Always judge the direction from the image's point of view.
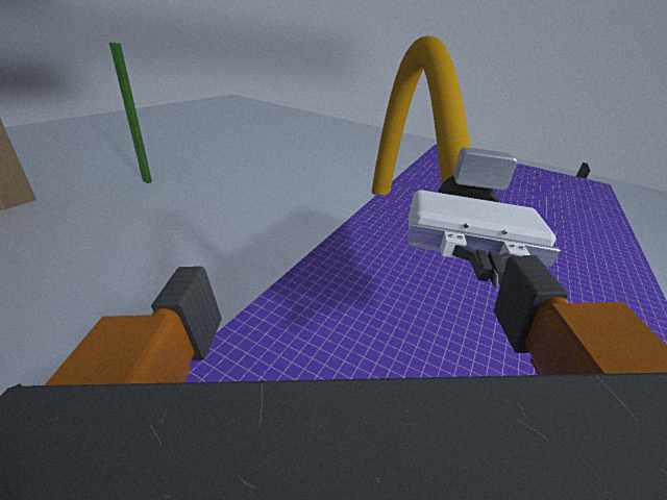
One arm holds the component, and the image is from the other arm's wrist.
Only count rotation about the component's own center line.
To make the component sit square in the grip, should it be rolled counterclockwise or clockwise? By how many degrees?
15° clockwise
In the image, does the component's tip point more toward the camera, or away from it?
toward
